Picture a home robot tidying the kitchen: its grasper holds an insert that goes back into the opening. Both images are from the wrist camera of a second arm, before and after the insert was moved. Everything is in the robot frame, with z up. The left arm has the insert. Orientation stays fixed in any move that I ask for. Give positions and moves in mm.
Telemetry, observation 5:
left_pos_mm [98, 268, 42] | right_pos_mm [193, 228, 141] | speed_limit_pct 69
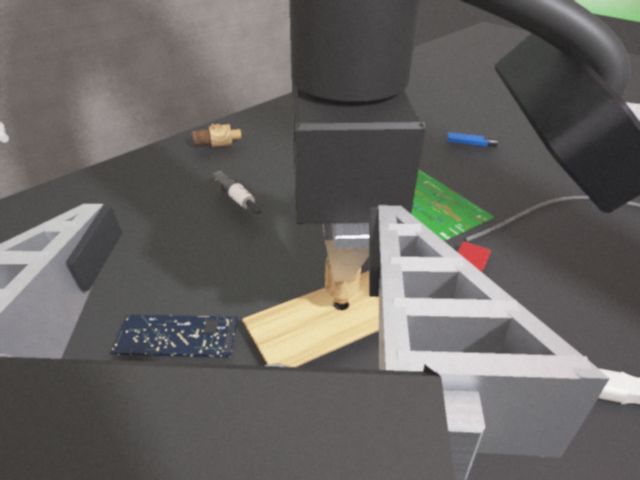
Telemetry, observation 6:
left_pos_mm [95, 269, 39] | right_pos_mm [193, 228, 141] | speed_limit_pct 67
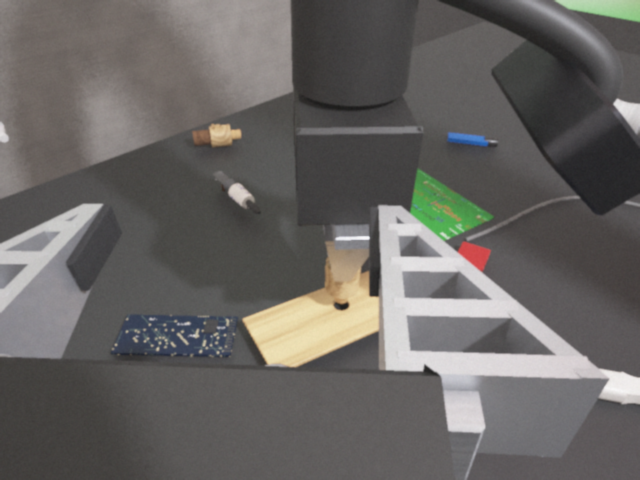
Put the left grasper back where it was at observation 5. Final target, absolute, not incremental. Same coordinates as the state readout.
[98, 268, 42]
